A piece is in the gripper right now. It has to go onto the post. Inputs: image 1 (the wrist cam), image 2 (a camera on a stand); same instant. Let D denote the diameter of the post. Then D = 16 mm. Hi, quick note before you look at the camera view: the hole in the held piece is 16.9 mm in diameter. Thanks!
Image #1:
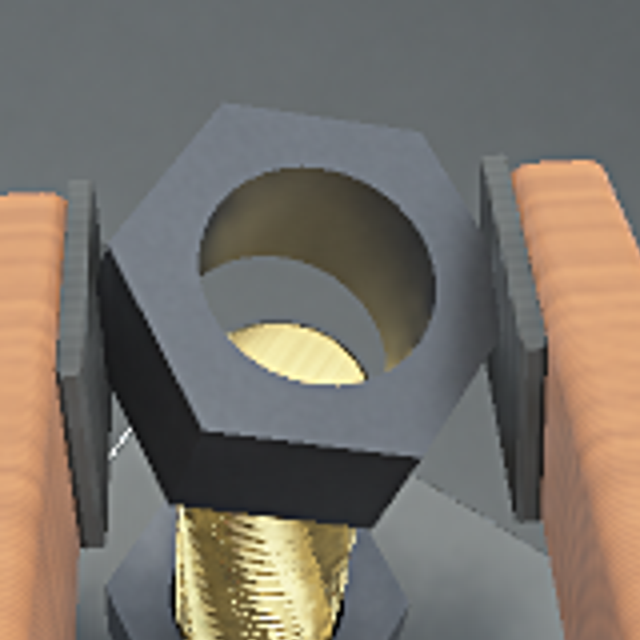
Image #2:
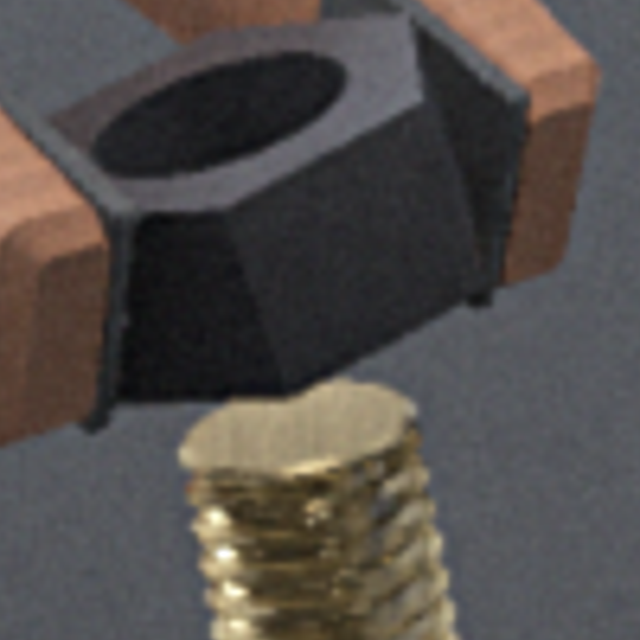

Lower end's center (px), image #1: [276, 356]
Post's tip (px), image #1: [279, 407]
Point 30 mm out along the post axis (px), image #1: [301, 222]
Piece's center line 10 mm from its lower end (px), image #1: [306, 295]
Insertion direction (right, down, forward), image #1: [-0.03, 0.54, 0.84]
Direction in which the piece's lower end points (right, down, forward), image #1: [-0.20, 0.54, 0.82]
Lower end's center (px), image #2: [285, 302]
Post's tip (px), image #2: [296, 424]
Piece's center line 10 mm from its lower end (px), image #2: [237, 165]
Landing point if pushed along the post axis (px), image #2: [308, 423]
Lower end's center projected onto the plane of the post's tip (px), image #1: [271, 402]
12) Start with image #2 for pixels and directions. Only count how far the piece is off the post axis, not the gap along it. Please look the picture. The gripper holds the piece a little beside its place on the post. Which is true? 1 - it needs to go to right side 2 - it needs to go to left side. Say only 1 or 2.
2
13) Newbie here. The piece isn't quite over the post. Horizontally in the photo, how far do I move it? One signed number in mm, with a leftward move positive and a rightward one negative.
+0.7 mm
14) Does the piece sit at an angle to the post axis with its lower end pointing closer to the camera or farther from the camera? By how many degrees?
5 degrees farther
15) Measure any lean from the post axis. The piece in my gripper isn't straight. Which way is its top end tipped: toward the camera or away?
Toward the camera.
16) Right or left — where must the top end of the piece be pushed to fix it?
It must be pushed to the right.
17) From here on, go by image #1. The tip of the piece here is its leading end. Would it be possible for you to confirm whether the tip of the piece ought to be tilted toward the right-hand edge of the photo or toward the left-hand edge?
It ought to be tilted toward the right-hand edge.
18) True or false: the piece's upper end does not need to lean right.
true
